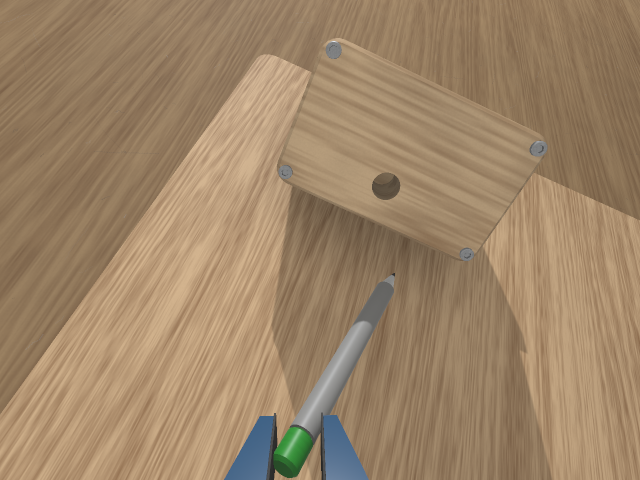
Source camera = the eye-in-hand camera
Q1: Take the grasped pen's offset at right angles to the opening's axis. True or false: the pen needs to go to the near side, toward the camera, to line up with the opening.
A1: True

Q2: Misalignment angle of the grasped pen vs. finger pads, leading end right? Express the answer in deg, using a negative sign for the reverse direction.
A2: 28

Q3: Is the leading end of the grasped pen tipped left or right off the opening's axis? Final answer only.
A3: right

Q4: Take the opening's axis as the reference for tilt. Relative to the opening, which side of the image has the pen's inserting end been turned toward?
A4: Right

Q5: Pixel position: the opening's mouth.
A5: (386, 186)

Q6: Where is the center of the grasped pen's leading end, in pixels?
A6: (394, 273)

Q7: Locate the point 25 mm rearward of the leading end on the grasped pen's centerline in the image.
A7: (378, 301)

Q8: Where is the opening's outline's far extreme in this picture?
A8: (388, 199)

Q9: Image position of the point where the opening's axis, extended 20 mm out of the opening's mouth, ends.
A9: (389, 198)

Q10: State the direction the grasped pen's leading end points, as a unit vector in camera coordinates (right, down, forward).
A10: [0.45, -0.42, 0.79]

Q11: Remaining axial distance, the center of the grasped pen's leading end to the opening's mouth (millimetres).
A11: Can't tell exactly from nearly end-on: about 0 to 16 mm. A look from the side would settle it.

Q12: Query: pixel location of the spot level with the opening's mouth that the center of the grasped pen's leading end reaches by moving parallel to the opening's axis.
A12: (393, 271)

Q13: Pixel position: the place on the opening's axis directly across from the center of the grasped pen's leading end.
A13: (386, 187)
